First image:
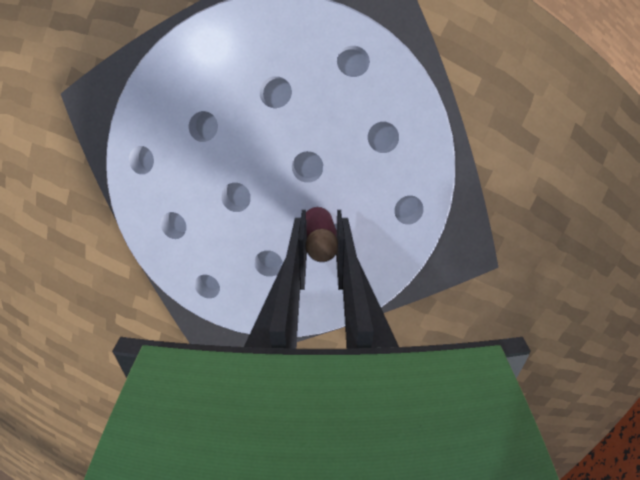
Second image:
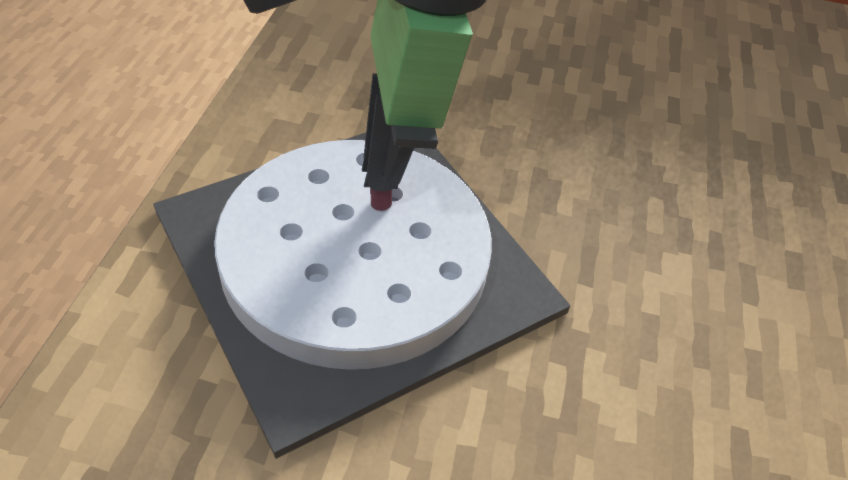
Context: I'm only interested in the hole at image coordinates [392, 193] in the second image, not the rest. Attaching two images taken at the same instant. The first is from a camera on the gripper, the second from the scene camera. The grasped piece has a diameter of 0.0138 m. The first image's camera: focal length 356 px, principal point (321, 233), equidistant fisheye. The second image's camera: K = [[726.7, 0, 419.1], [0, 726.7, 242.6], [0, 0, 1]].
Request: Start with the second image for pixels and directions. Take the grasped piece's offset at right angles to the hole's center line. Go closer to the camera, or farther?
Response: Farther.
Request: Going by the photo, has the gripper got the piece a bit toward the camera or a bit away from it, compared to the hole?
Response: A bit toward the camera, 10 mm.
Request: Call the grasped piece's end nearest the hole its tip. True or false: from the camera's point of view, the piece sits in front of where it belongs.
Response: True
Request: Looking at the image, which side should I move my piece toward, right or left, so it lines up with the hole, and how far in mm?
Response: Right, 7 mm
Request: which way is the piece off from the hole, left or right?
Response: left
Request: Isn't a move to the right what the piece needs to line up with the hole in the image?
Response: Yes
